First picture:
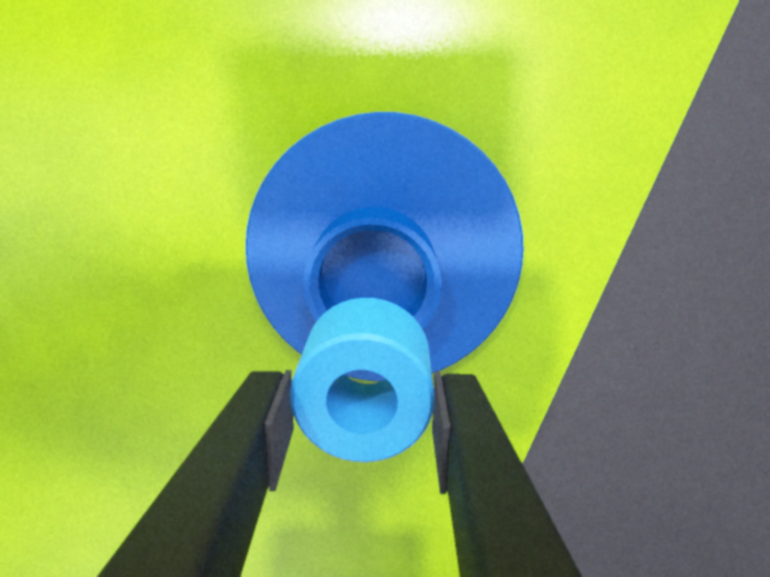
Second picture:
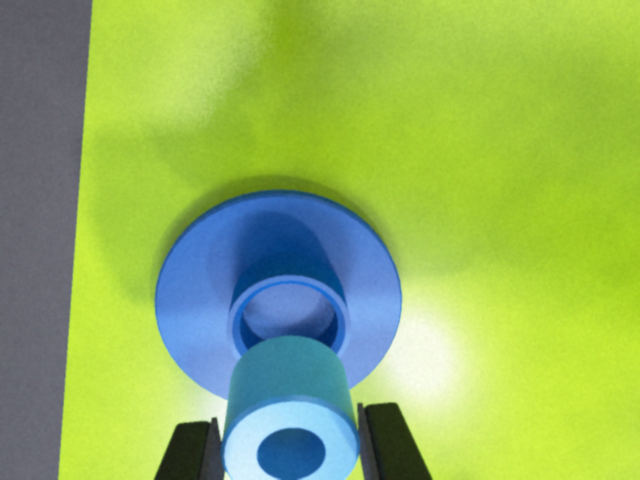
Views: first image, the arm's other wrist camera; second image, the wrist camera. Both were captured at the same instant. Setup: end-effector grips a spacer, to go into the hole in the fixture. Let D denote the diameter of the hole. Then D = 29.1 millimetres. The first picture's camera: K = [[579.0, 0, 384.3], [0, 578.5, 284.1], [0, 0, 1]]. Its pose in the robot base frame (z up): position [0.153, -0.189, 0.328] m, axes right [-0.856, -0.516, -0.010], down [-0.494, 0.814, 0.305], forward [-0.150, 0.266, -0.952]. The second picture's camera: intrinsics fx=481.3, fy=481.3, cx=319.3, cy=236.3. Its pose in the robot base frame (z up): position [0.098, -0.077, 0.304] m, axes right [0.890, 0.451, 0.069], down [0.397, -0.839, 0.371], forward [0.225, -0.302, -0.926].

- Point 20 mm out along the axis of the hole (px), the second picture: (290, 375)
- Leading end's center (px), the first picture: (367, 356)
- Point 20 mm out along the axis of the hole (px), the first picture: (369, 312)
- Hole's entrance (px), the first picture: (372, 286)
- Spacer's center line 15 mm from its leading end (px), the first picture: (363, 389)
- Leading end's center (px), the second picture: (289, 385)
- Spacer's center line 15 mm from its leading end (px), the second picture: (290, 435)
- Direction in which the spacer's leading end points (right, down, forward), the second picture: [-0.08, -0.37, 0.93]

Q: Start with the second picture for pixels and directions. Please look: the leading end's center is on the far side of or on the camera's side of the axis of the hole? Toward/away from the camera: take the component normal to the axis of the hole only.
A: Camera's side

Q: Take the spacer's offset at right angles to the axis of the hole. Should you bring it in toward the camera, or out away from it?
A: Out away from it
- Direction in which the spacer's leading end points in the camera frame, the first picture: [0.02, -0.31, 0.95]
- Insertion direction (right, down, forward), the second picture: [-0.07, -0.37, 0.93]
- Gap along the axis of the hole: 31 mm
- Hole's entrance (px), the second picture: (289, 331)

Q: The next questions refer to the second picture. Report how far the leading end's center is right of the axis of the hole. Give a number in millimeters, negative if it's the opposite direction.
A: 0
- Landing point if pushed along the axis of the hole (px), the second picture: (287, 314)

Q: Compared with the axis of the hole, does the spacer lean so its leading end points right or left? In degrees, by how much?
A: Left, 1°
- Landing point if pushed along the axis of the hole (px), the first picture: (371, 306)

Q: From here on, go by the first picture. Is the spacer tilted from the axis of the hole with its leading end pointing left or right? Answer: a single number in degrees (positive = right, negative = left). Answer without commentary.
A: 1

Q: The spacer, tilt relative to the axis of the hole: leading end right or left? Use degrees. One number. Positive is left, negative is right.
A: -1
